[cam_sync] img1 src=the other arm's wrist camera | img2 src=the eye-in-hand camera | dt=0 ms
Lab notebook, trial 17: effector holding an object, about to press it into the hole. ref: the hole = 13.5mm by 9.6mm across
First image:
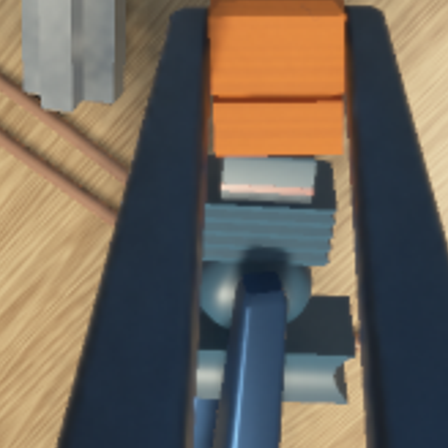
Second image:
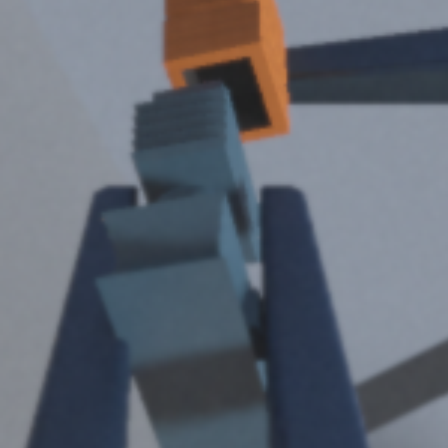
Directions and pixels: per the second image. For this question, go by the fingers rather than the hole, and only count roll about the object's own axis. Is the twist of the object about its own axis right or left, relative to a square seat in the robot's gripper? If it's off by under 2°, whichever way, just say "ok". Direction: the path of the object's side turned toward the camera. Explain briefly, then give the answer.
Across its tip, its midline runs from (166, 128) to (230, 116)
Square in the fingers, that would run from (165, 122) to (231, 122)
So it's rolled about 13° left
Final answer: left
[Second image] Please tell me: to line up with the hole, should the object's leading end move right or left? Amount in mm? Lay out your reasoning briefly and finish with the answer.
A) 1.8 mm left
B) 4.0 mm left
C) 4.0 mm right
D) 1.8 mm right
Tip at (198, 122), hole at (227, 99)
Gap along the axis ≈ 5.1 mm
Pushed straight in, it lands at (198, 97)
Its miss has a component of 28.9 px left
Scale that way ≈ 7.31 px/mm
Offset = 28.9 / 7.31 = 4.0 mm
Final answer: C
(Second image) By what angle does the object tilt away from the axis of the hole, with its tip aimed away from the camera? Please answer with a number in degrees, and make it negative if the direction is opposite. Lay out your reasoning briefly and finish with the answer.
If it were straight, the object would be seen about 44° from end-on
It's seen about 37° from end-on
Its rear end leans 44 - 37 = 7° toward the camera, so its tip points away from the camera
Final answer: 7
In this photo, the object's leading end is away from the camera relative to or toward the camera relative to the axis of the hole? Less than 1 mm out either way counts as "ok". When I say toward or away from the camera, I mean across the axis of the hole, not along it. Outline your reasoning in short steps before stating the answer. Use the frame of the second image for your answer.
The second image: tip at (198, 122), hole at (227, 99)
The first image: tip at (269, 138), hole at (278, 126)
Let g be the gap along the axis, d the offset away from the second image's camera, and s the offset to the right in the second image
s ≈ -4.0 mm
In the second image it looks 3.1 mm out along the axis: 0.68 g + 0.74 d + 0.01 s = 3.1
In the first image it looks 1.9 mm out along the axis: 0.8 g - 0.15 d + 0.58 s = 1.9
Solving: g = 5.2 mm, d = -0.5 mm
Final answer: ok
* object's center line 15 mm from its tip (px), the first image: (260, 219)
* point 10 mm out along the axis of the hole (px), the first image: (279, 181)
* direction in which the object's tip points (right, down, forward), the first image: [0.09, -0.86, -0.51]
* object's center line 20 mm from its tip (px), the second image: (198, 220)
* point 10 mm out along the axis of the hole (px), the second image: (228, 150)
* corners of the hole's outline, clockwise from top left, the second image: (180, 70), (249, 55), (273, 126), (206, 139)
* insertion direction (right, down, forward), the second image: [0.01, -0.73, 0.68]
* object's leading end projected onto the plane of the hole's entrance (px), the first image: (269, 110)
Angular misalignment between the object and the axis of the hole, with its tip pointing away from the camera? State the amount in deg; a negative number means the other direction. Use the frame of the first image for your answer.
1
